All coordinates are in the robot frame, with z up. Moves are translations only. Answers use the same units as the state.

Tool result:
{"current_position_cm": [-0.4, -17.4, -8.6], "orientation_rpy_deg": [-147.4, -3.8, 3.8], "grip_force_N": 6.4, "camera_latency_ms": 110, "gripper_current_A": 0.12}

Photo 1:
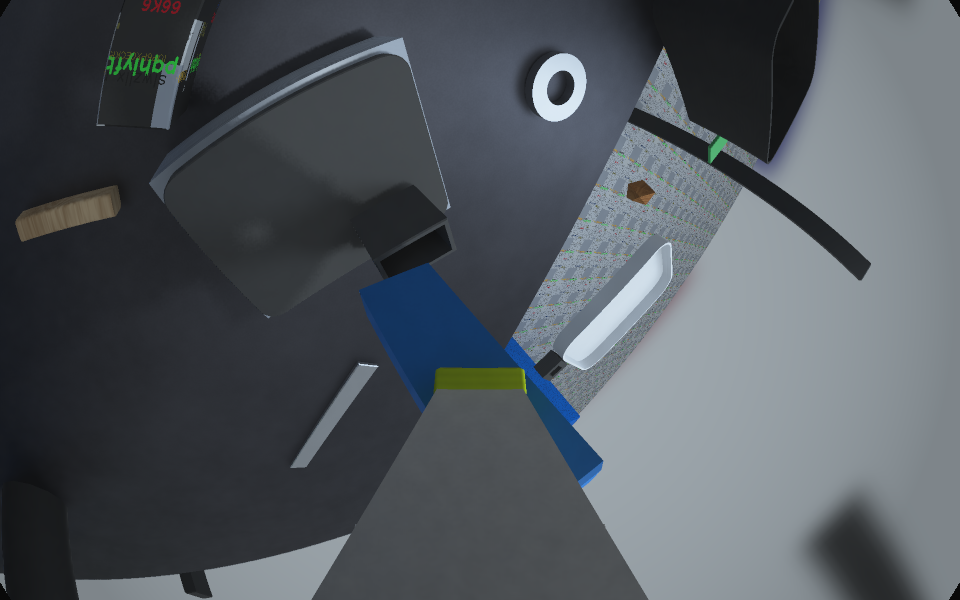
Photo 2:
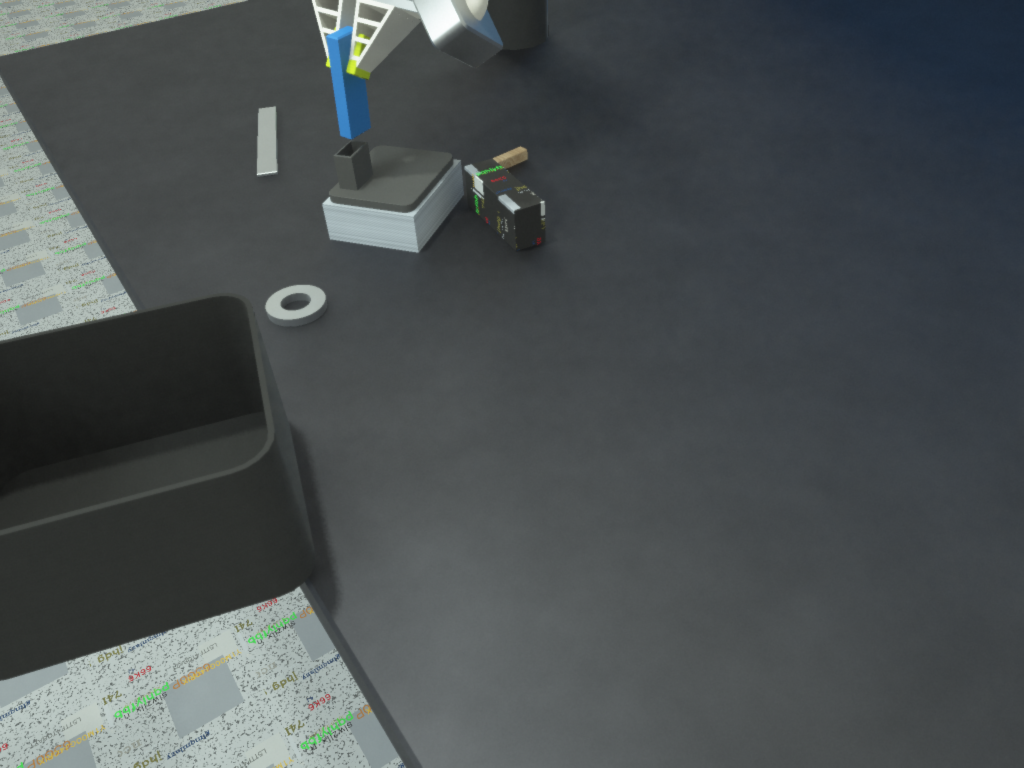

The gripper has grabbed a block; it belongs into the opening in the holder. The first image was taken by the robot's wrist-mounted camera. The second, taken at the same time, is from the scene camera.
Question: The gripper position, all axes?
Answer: [-0.4, -17.4, -8.6]
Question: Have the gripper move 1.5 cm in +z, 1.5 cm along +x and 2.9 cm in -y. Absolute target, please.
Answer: [1.1, -20.3, -7.1]
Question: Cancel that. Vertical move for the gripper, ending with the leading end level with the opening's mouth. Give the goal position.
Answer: [-0.4, -17.4, -9.2]
